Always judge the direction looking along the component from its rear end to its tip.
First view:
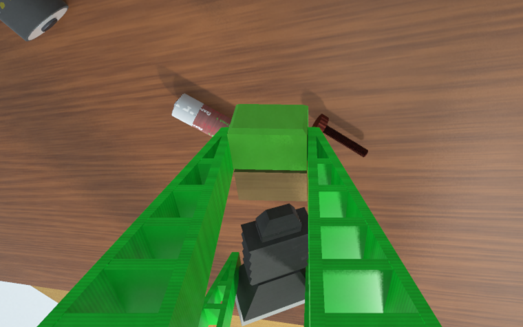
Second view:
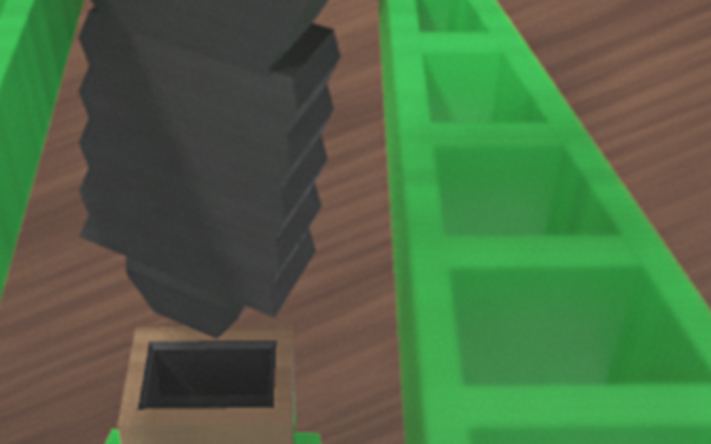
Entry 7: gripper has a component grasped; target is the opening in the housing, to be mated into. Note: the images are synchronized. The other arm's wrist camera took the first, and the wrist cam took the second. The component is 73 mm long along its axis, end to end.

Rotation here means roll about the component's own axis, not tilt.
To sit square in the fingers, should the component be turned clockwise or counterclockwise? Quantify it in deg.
23° counterclockwise
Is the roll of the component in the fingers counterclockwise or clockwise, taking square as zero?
clockwise
